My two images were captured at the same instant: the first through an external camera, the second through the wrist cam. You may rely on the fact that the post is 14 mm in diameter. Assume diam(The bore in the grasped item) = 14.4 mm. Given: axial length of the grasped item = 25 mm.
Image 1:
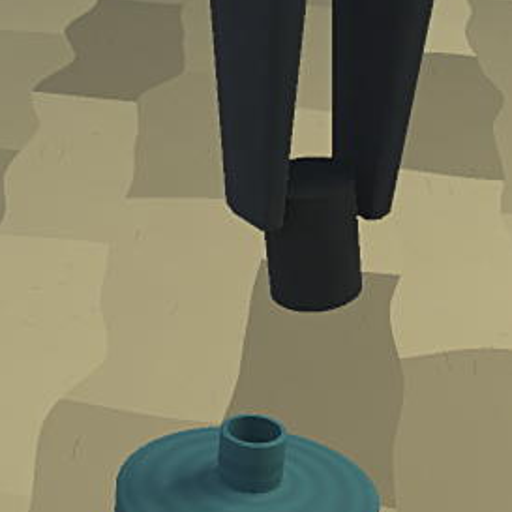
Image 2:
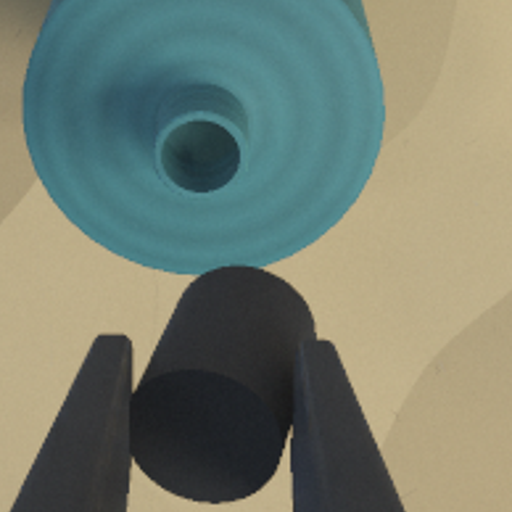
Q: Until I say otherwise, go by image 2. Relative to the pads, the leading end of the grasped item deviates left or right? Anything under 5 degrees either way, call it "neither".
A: right
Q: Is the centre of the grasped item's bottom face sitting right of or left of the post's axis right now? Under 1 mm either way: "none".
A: right
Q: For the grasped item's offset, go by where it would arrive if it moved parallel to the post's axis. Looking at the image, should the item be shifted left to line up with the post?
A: Yes
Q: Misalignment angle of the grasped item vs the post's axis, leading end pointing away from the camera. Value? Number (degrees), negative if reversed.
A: 0
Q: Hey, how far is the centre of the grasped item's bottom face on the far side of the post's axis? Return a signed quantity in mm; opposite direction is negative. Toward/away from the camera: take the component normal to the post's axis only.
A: 7.6
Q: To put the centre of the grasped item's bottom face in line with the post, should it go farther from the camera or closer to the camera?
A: closer
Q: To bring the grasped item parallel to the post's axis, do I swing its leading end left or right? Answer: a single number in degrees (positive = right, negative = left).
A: -11
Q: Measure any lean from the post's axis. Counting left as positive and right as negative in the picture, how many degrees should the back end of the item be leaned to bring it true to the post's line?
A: -11°
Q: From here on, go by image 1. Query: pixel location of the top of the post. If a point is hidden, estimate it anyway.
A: (254, 429)
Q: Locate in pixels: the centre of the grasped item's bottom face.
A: (316, 289)
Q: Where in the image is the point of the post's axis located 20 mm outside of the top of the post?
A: (262, 343)
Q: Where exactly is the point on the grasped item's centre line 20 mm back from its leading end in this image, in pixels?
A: (308, 198)
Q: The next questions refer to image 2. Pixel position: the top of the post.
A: (200, 156)
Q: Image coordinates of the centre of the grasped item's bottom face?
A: (245, 328)
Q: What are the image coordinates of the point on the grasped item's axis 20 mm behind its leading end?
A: (210, 416)
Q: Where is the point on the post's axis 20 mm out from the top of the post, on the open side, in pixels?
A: (196, 219)
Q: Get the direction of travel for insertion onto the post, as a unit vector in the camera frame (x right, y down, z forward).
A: [0.00, -0.46, 0.89]
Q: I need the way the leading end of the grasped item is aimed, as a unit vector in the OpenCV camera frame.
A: [0.20, -0.44, 0.87]
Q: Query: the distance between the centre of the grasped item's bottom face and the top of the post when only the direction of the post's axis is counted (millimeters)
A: 34.6 mm
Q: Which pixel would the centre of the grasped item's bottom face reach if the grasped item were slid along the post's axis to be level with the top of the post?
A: (244, 205)
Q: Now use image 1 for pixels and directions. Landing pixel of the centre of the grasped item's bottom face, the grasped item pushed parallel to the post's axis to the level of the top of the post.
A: (298, 442)
